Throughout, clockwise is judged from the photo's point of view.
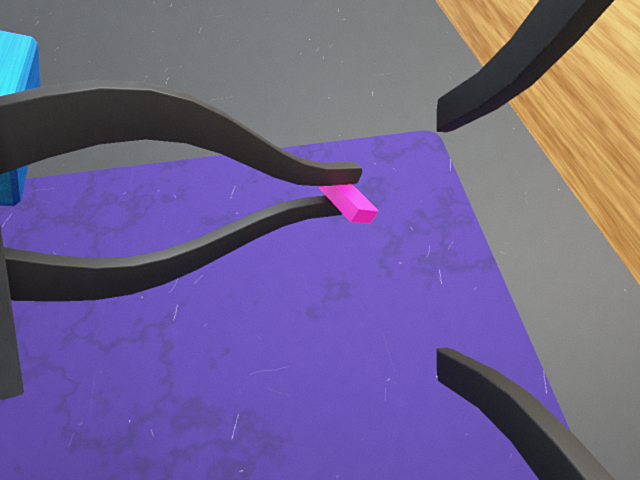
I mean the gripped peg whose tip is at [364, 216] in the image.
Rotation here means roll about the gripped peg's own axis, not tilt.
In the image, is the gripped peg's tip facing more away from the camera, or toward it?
Toward
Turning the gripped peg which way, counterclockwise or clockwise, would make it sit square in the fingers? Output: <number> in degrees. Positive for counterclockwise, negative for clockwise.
11
